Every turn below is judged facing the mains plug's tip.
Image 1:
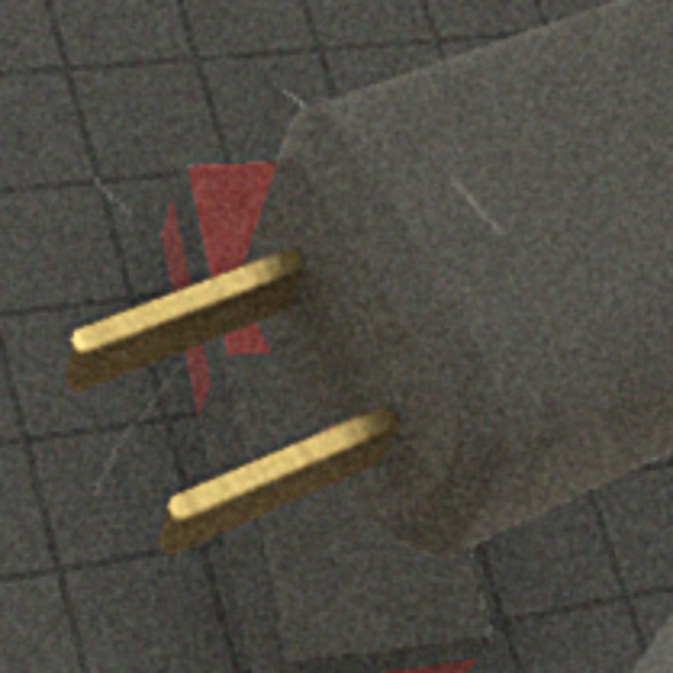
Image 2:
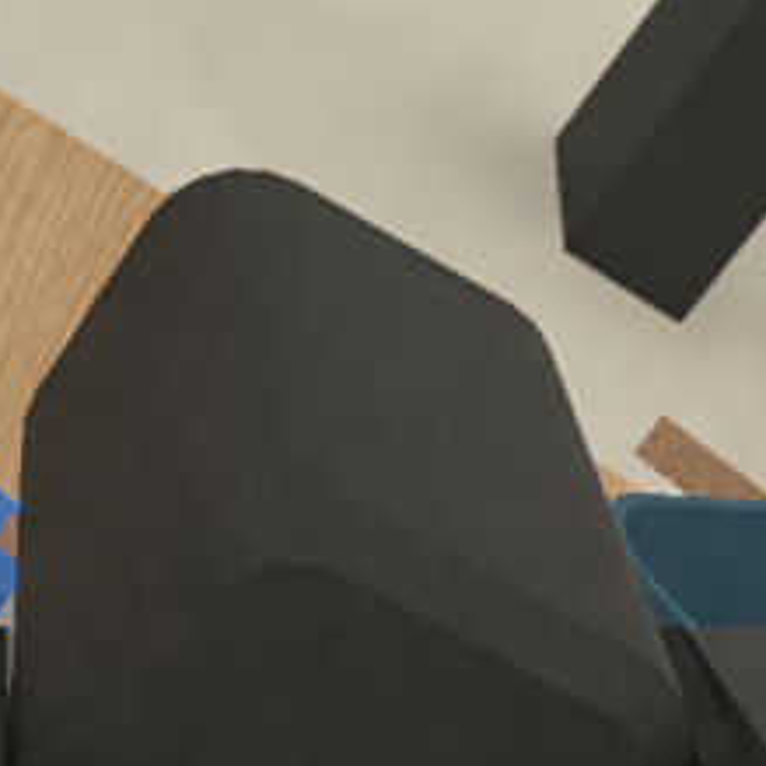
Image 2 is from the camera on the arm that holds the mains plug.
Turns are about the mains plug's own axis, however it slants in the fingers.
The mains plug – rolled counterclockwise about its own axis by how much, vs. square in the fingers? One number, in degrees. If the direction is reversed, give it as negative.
30
